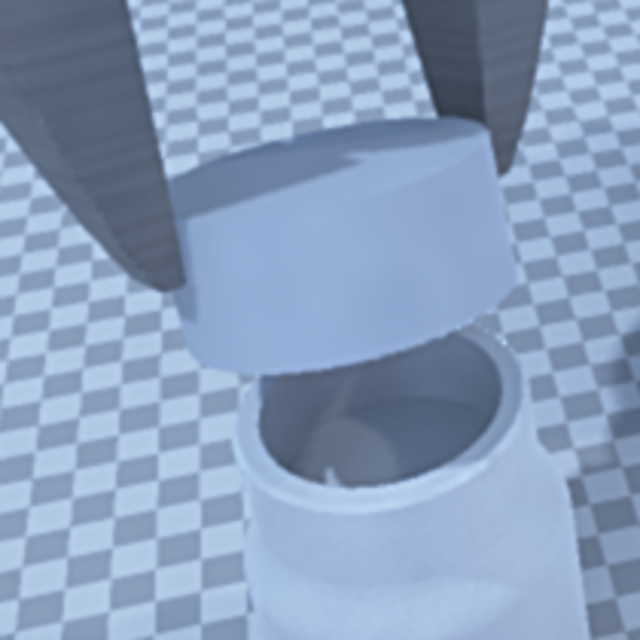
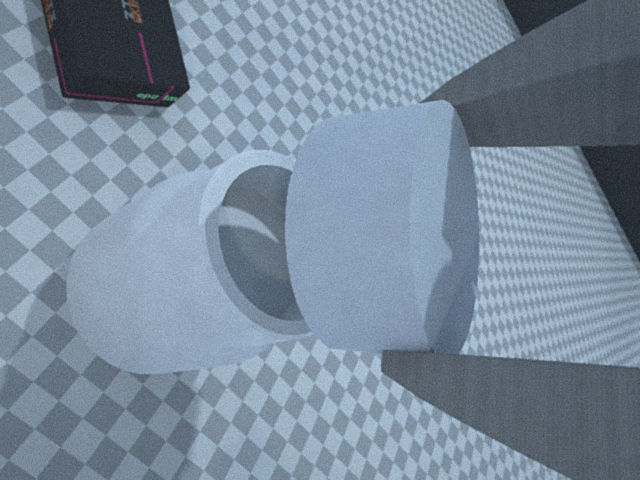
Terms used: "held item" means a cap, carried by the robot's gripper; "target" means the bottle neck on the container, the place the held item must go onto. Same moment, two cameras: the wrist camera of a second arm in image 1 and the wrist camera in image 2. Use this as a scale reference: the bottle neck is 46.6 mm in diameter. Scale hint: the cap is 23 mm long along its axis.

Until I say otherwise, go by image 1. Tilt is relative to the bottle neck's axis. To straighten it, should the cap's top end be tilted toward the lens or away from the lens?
Toward the lens, 19 degrees.
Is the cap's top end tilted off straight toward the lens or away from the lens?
Away from the lens, 19 degrees.
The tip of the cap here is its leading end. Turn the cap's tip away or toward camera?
away
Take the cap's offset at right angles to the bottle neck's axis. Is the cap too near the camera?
No
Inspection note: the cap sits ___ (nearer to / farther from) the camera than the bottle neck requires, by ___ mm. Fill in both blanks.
Farther from, 3.9 mm
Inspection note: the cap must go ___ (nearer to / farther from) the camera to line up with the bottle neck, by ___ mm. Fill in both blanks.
Nearer to, 3.9 mm
